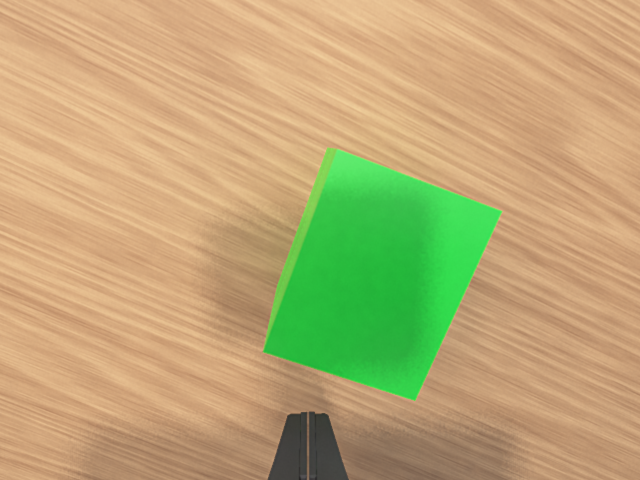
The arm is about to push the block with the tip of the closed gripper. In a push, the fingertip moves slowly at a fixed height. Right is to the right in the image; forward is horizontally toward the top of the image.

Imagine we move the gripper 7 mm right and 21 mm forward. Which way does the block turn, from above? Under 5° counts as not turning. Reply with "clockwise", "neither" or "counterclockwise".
neither
